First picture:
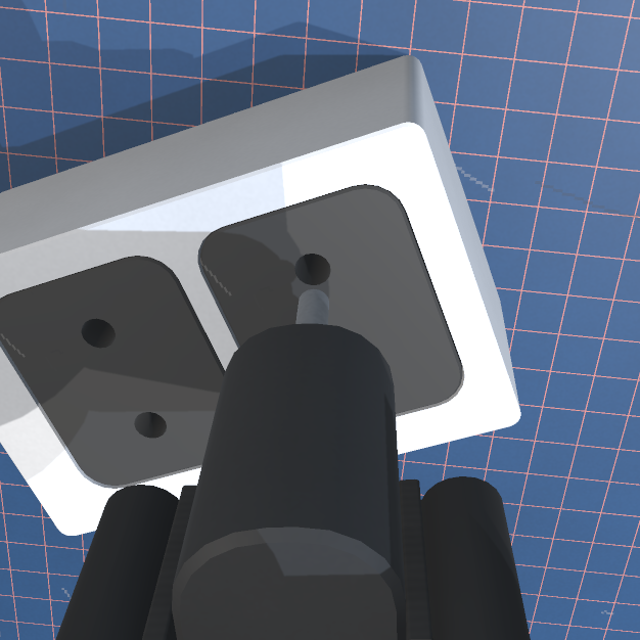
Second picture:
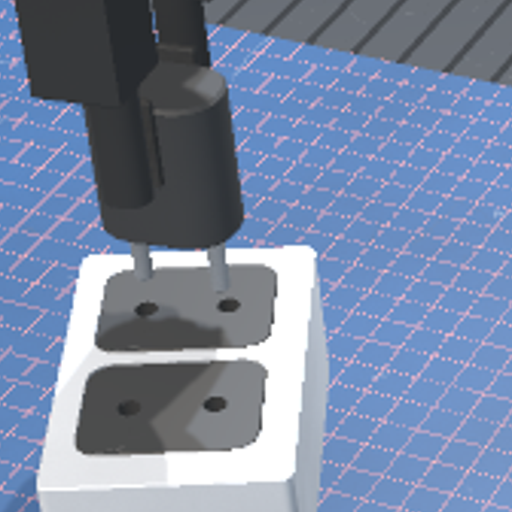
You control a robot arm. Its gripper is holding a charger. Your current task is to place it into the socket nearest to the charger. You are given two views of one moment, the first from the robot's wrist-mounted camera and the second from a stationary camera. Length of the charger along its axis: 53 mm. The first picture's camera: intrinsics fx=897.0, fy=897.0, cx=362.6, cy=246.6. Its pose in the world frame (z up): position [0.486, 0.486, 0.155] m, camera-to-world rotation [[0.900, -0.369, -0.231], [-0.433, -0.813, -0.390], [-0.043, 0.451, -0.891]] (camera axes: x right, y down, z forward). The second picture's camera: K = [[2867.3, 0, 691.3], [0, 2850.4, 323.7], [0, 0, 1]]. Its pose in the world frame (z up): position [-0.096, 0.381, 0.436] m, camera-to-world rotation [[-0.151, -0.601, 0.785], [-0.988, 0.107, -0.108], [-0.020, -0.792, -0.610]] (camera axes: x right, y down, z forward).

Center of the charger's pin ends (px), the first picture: (317, 357)
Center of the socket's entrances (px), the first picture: (334, 320)
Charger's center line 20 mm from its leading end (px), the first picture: (310, 443)
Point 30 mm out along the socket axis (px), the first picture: (317, 446)
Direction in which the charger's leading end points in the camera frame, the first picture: [0.00, -0.44, 0.90]
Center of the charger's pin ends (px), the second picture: (183, 282)
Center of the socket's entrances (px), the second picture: (187, 307)
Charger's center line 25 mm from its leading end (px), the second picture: (169, 190)
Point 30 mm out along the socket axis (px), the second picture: (170, 202)
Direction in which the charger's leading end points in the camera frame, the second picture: [0.02, 0.82, 0.57]
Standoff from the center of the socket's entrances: 0.0088 m
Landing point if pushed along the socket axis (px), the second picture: (187, 312)
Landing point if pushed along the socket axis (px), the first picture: (322, 325)
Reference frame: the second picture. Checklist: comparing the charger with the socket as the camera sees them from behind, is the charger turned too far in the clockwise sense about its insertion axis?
Yes
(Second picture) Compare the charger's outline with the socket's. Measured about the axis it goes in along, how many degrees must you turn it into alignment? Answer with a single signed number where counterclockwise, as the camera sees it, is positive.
+18 degrees
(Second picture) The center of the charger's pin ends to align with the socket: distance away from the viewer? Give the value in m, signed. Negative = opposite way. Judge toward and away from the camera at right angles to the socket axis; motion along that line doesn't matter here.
0.0021
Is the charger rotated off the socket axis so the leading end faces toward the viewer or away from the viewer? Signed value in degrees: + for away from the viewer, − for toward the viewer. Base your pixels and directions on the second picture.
-3
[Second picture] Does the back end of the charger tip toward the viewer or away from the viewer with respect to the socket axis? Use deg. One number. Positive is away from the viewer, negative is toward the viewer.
3
